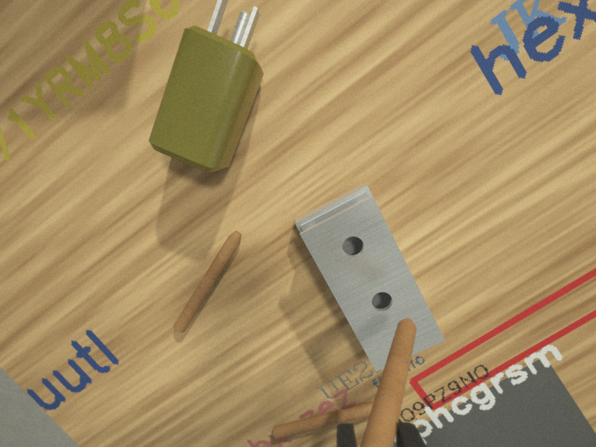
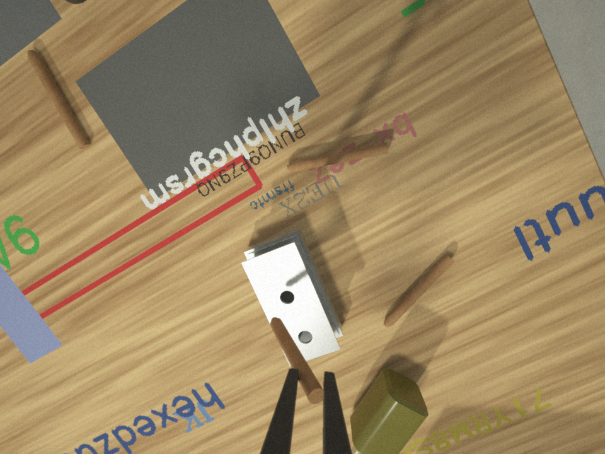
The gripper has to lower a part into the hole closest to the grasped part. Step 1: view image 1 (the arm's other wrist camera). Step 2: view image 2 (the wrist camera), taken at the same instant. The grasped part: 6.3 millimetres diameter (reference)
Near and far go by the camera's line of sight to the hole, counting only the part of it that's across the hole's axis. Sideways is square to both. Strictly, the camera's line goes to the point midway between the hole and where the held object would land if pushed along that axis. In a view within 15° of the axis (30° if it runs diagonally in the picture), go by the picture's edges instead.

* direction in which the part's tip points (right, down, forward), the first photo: [0.40, -0.22, 0.89]
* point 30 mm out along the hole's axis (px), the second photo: [280, 323]
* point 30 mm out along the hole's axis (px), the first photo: [401, 341]
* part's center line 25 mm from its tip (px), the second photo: [288, 345]
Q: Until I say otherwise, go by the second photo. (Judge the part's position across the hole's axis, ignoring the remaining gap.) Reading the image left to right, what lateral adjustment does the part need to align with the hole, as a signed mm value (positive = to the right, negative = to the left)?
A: +4 mm
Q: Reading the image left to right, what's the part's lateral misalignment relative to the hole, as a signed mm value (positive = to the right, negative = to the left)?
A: -4 mm
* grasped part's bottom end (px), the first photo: [408, 322]
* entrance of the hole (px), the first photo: [382, 301]
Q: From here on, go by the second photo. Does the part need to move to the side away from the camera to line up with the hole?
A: No
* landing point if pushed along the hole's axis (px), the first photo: [392, 295]
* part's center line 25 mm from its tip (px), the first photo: [397, 364]
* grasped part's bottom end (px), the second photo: [274, 319]
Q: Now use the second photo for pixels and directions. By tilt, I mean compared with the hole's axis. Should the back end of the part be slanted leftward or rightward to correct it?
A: It should be slanted leftward.
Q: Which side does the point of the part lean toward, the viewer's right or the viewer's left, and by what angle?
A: The viewer's left, 22°
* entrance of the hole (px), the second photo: [287, 297]
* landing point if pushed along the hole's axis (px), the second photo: [279, 300]
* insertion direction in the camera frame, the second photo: [0.06, -0.22, 0.97]
